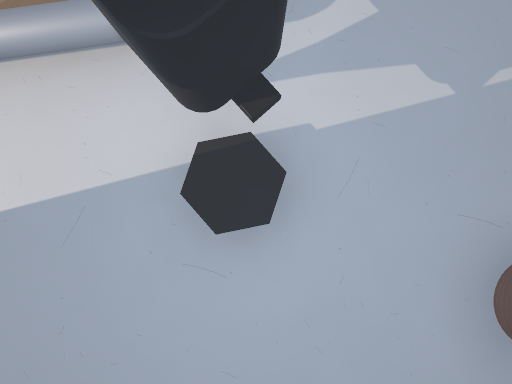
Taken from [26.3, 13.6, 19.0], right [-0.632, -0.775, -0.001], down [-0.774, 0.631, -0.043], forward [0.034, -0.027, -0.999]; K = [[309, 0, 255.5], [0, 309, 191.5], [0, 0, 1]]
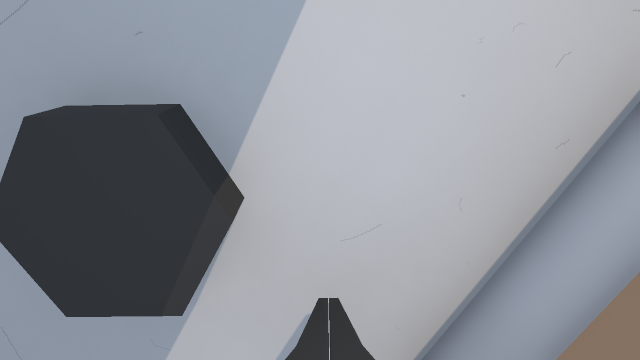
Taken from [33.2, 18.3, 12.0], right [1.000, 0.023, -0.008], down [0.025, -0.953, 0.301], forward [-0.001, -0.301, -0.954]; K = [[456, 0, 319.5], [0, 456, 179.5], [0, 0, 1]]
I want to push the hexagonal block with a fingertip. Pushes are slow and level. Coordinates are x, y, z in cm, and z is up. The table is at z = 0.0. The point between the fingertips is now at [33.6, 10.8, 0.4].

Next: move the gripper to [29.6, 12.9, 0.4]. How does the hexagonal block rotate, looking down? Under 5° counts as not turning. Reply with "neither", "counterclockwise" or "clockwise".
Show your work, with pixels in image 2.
The push goes from [328, 303] to [187, 233].
In image 2, it goes mostly left.
The center of mass is at [123, 210]. Projected to the push's height, it's at [130, 204].
The push's line passes through the center of mass.
Pushing left, through the center of mass, slides it with almost no turn.
Answer: neither

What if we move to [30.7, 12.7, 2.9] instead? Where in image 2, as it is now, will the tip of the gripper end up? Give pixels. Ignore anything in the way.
[206, 289]
